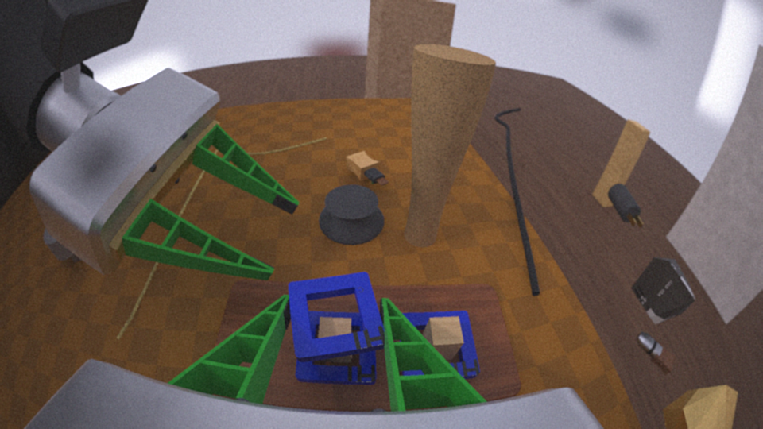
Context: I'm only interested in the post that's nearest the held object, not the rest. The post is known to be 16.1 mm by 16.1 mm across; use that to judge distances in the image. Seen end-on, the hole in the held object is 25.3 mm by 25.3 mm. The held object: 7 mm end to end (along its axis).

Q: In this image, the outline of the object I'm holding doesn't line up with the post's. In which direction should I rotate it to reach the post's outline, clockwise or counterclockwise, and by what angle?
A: Clockwise, 13°.
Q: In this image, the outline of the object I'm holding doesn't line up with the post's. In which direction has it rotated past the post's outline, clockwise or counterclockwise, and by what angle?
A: Counterclockwise, 13°.
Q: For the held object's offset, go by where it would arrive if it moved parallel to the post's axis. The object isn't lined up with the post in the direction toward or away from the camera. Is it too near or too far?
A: Too far
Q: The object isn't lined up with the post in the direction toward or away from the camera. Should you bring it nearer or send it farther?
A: Nearer
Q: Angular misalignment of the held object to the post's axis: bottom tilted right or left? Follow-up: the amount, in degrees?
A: 0 degrees
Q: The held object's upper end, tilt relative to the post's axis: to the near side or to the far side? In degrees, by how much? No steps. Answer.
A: 0 degrees
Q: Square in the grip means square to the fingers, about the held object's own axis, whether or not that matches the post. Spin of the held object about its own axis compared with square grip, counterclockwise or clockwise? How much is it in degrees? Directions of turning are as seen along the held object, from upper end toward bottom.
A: 13 degrees counterclockwise
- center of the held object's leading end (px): (335,318)
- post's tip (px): (334,331)
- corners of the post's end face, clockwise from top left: (320,317), (351,318), (350,346), (317,345)
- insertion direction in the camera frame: [-0.07, 0.75, 0.66]
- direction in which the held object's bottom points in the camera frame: [-0.08, 0.75, 0.66]
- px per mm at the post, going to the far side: 1.8
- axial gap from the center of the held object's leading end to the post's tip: 4 mm
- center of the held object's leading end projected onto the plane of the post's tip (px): (335,321)
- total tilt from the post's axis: 1 degree
